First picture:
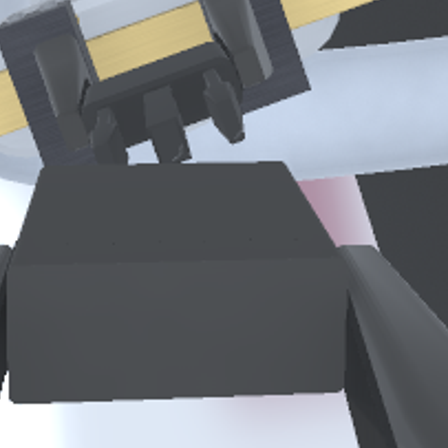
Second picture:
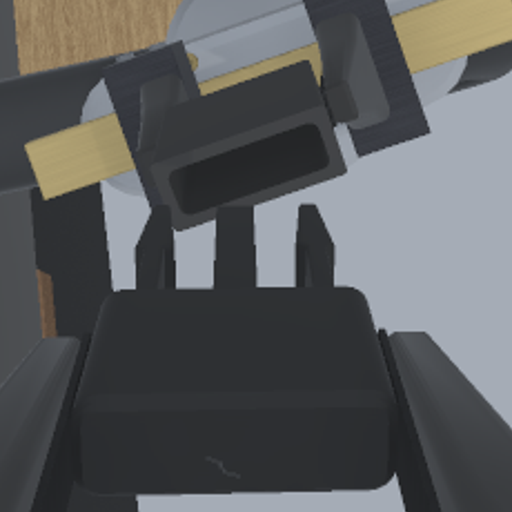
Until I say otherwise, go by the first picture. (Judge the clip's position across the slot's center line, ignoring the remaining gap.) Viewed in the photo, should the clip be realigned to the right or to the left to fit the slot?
Left

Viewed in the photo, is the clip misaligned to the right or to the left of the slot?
Right

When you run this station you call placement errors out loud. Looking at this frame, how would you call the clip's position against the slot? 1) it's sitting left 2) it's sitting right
2

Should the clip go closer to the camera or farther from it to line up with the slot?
Farther
